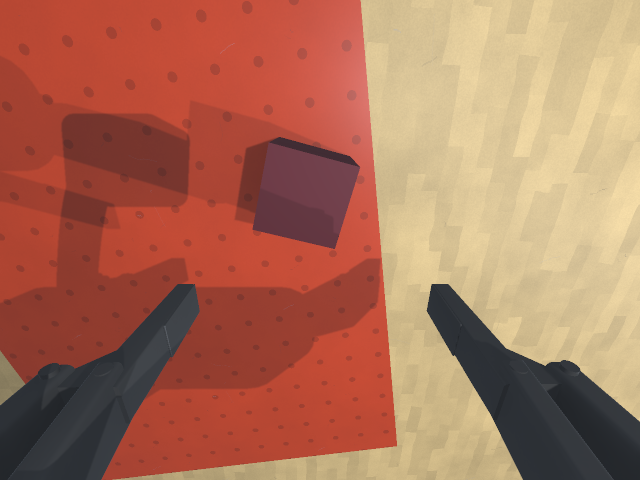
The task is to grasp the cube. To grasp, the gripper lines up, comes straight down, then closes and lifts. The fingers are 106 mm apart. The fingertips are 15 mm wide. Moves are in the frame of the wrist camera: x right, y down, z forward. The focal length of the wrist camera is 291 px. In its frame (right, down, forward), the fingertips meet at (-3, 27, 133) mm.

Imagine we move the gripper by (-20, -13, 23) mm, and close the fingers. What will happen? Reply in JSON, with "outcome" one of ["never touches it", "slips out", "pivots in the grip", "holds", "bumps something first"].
{"outcome": "never touches it"}

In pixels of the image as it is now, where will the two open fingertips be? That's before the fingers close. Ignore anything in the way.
(178, 264) and (376, 264)

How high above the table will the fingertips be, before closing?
28 mm

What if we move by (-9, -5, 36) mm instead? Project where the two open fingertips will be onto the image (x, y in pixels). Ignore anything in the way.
(208, 277) and (391, 277)

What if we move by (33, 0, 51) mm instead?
(283, 281) and (450, 281)

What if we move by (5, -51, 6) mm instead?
(212, 187) and (433, 189)

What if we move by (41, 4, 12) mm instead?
(290, 301) and (501, 300)

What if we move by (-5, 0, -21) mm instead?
(160, 308) and (435, 308)

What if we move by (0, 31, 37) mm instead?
(224, 338) and (405, 337)

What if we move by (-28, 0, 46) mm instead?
(182, 283) and (355, 283)
